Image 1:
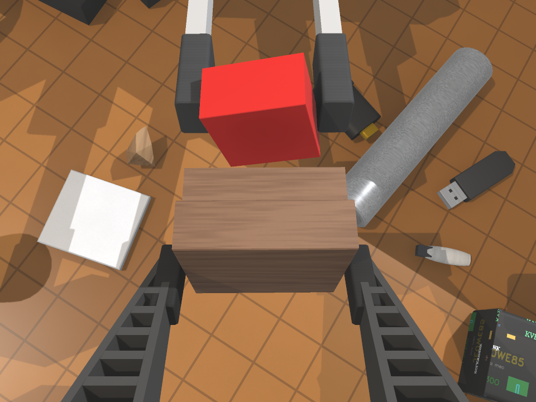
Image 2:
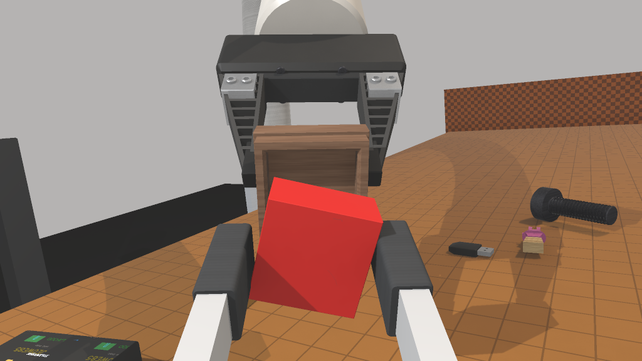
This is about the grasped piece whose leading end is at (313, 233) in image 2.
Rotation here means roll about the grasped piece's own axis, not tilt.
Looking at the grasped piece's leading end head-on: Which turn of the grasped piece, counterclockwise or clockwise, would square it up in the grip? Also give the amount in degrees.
Clockwise, 14°
